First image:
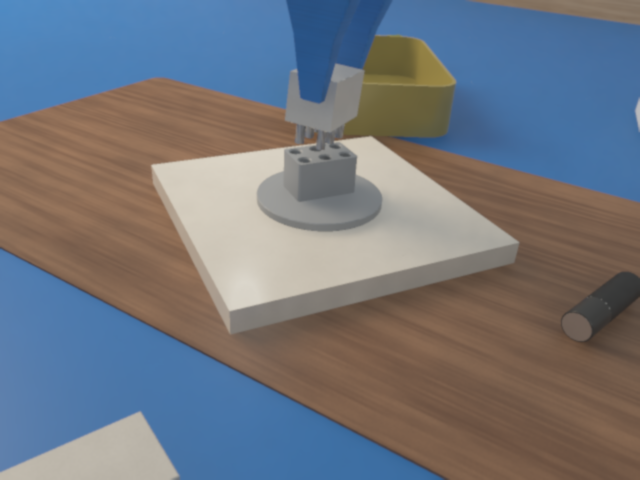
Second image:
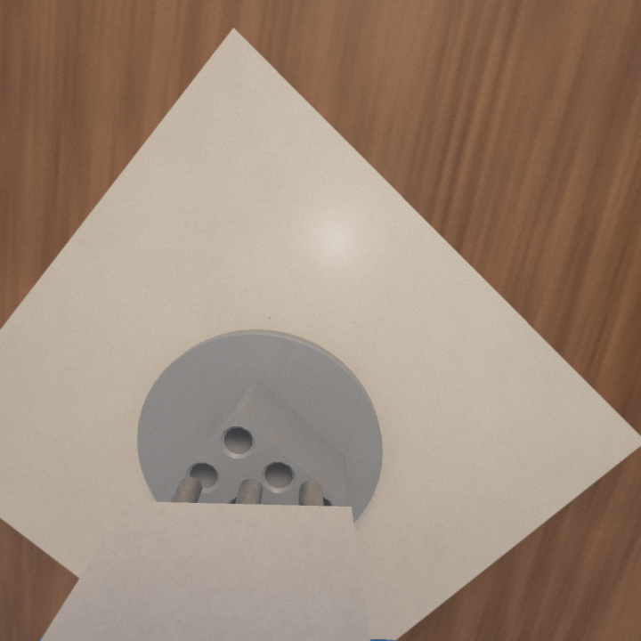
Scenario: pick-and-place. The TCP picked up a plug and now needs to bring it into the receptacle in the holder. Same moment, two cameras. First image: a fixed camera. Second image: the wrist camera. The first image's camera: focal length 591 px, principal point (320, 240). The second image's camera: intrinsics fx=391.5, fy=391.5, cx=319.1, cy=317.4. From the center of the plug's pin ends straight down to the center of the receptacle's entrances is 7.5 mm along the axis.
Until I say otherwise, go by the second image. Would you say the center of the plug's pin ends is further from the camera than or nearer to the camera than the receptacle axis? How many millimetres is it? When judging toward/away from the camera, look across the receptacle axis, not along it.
Nearer, 0.8 mm
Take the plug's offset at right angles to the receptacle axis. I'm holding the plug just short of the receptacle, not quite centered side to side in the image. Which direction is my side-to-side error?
Leftward.
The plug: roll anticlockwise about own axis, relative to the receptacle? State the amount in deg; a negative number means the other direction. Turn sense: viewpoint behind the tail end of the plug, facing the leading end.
40
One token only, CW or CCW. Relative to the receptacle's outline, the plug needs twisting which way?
CW
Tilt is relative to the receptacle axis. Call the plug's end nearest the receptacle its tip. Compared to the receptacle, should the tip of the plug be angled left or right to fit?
Right.
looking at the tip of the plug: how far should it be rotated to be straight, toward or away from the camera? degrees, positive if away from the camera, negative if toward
+2°
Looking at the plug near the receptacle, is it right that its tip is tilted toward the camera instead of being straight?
Yes
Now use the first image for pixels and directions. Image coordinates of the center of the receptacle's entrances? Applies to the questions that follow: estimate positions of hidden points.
(320, 152)
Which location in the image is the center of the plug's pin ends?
(319, 139)
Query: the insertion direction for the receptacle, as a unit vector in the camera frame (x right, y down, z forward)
[-0.05, 0.86, 0.52]
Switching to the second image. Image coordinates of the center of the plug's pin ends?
(250, 513)
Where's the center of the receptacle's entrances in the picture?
(260, 494)
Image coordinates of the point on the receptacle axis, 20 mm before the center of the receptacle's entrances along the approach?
(238, 568)
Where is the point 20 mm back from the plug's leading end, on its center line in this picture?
(232, 609)
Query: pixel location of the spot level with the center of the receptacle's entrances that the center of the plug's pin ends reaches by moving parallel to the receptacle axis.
(258, 490)
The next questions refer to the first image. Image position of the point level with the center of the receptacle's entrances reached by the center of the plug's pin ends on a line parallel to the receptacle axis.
(318, 152)
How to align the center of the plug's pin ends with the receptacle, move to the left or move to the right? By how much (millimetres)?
Right, 1.1 mm
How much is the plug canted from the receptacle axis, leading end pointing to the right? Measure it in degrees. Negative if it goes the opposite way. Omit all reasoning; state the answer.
-5
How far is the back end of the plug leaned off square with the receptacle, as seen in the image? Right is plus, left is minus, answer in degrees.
5°
